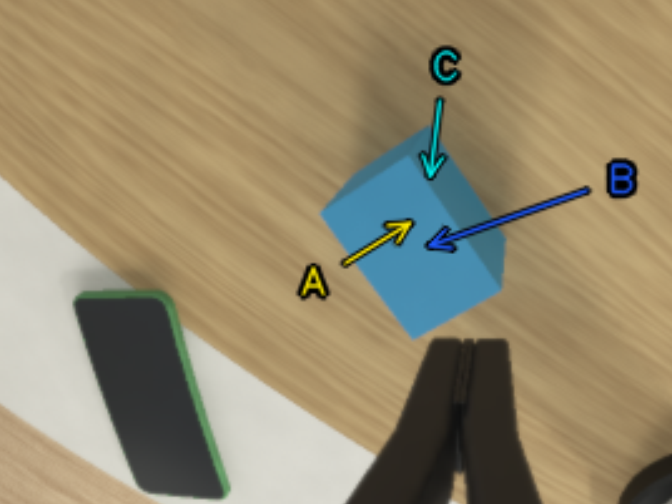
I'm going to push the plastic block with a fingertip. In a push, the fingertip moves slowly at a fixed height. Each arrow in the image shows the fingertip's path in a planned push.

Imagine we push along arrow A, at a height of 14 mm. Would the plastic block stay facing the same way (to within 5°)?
Yes

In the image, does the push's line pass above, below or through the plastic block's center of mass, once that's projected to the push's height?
Through it

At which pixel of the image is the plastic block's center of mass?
[420, 227]

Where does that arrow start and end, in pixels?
From [344, 263] to [409, 223]
